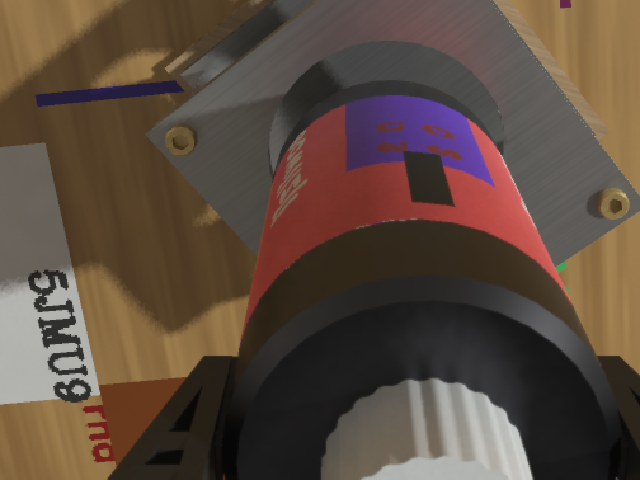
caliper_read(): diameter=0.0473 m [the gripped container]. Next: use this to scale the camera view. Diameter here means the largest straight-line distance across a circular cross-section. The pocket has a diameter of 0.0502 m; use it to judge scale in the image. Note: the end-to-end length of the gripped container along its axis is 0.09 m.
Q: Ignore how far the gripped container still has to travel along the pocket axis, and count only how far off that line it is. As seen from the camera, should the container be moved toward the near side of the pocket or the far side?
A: near
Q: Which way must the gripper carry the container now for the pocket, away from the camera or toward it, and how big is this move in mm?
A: Toward the camera, 5.0 mm.
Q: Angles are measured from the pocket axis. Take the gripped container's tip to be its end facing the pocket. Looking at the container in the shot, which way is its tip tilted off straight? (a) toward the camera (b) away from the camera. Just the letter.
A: b
